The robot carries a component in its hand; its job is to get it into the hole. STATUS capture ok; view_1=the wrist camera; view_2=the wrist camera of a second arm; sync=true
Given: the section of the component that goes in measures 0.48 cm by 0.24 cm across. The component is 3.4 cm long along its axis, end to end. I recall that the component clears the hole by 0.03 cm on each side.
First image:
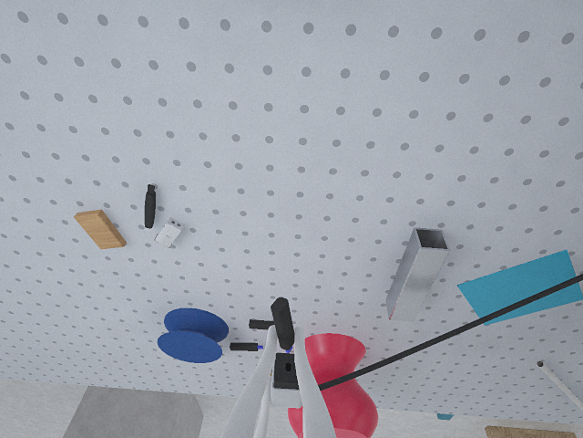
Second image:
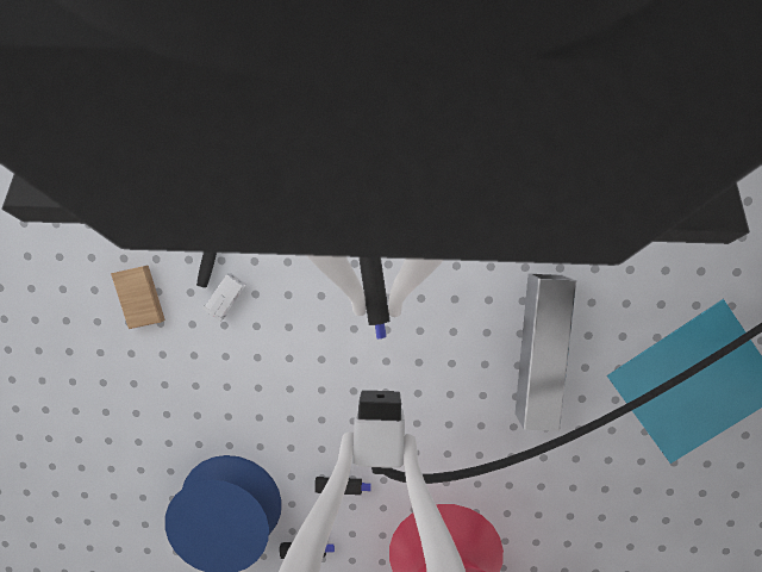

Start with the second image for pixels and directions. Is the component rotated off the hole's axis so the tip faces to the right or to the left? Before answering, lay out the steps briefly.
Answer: Tip at (381, 338)
20 mm back along its center line: (374, 286)
If it were straight, that would be at (383, 285)
The difference has a component of 9.2 px to the left
At about 2.61 px/mm, that's 9.2 / 2.61 = 3.5 mm
Its rear end leans asin(3.5 / 20) = 10° that way, so its tip points to the right
Final answer: Right
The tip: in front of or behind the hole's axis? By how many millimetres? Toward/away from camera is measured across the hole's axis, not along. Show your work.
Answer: The second image: tip at (381, 338), hole at (380, 396)
The first image: tip at (289, 349), hole at (288, 366)
Let g be the gap along the axis, d the offset away from the second image's camera, and s the offset to the right in the second image
s ≈ -0.3 mm
In the second image it looks 21.5 mm out along the axis: 0.97 g + 0.25 d = 21.5
In the first image it looks 8.4 mm out along the axis: 0.56 g + 0.83 d + 0.02 s = 8.4
Solving: g = 23.7 mm, d = -5.8 mm
Final answer: 5.8 mm in front
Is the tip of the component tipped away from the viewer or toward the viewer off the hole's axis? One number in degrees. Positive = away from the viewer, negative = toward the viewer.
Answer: +1
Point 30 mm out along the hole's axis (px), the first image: (290, 332)
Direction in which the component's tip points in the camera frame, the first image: [0.14, 0.84, 0.53]
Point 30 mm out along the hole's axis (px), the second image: (383, 320)
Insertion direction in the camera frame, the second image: [-0.03, 1.00, 0.00]
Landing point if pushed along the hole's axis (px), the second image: (379, 400)
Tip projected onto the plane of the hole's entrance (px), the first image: (287, 376)
